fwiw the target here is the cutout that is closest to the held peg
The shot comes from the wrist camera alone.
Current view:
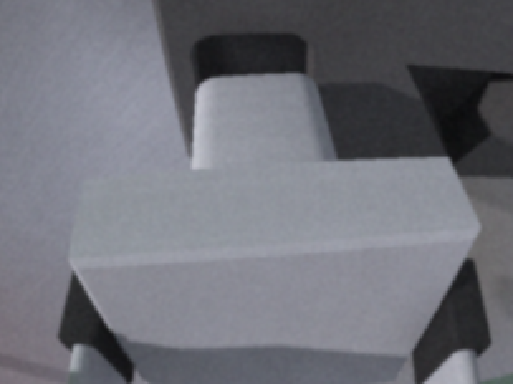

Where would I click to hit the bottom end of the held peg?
(257, 144)

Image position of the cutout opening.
(255, 100)

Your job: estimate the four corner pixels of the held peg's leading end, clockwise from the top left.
(193, 79), (318, 73), (308, 196), (210, 203)

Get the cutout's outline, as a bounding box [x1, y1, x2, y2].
[192, 36, 310, 153]

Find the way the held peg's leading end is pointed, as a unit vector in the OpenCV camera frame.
[-0.13, -0.78, 0.62]

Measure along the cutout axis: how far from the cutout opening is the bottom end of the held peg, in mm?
12.7 mm

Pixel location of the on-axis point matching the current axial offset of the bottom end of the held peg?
(252, 139)

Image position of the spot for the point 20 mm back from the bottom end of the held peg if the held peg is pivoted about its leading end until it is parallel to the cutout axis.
(253, 218)

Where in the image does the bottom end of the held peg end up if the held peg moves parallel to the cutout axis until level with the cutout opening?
(260, 106)

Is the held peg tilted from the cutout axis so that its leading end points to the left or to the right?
Left

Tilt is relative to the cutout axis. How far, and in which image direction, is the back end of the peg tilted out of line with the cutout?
6° to the right

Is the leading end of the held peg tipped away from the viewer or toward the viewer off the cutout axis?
Away

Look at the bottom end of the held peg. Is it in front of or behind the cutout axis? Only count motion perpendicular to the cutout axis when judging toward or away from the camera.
Behind

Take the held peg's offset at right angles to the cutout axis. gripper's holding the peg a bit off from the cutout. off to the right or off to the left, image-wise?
to the right

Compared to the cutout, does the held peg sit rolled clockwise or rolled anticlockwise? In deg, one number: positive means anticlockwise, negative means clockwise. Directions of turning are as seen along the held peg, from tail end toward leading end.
-2

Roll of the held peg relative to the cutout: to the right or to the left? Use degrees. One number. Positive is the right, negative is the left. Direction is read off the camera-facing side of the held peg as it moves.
+2

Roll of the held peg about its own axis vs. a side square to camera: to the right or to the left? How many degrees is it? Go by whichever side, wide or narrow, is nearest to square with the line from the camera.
3° right
